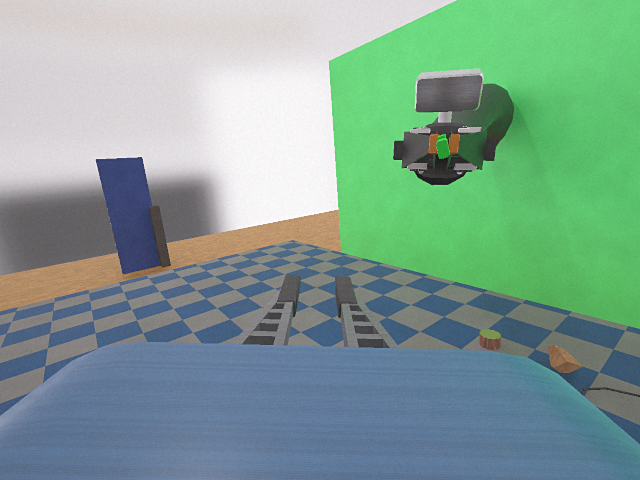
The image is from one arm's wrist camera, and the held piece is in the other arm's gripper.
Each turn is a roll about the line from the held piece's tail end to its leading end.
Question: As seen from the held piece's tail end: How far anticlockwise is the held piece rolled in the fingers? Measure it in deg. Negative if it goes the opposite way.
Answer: -16

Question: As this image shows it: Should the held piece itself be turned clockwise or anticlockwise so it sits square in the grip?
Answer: clockwise
